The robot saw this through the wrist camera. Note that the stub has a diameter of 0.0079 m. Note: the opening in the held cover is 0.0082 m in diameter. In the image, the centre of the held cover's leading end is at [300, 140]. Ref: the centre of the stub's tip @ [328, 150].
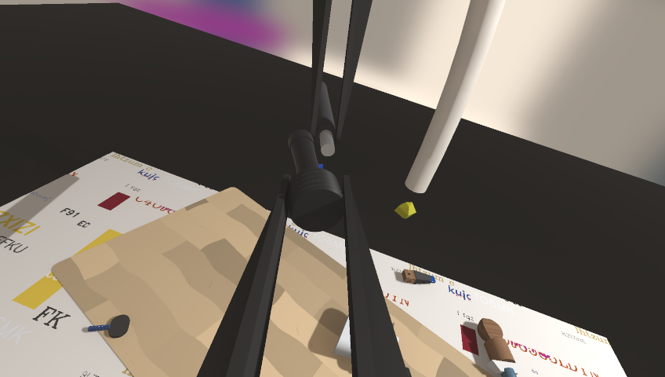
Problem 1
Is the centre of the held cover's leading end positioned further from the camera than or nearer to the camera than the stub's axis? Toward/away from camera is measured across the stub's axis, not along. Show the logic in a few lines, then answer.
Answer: Leading end at [300, 140], stub at [328, 150]
Gap along the axis ≈ 0.9 mm
Pushed straight on, it lands at [300, 139]
Its miss has a component of 11.9 px nearer to the camera
Scale that way ≈ 1.64 px/mm
Offset = 11.9 / 1.64 = 7.3 mm
So: nearer
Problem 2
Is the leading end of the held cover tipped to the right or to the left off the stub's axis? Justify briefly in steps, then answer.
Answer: Leading end at [300, 140]
50 mm back along its center line: [313, 191]
If it were straight, that would be at [299, 192]
The difference has a component of 14.1 px to the right
At about 2.42 px/mm, that's 14.1 / 2.42 = 5.8 mm
Its back end leans asin(5.8 / 50) = 7° that way, so its leading end points to the left
So: left
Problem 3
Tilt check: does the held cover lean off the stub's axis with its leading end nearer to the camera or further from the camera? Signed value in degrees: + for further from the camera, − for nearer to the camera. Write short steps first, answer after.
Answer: Leading end at [300, 140]
50 mm back along its center line: [313, 191]
If it were straight, that would be at [299, 192]
The difference has a component of 1.3 px further from the camera
At about 2.0 px/mm, that's 1.3 / 2.0 = 0.6 mm
Its back end leans asin(0.6 / 50) = 1° that way, so its leading end points nearer to the camera
So: -1
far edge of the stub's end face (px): [328, 156]
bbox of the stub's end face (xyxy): [321, 143, 334, 156]
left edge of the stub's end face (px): [321, 150]
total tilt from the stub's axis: 7°
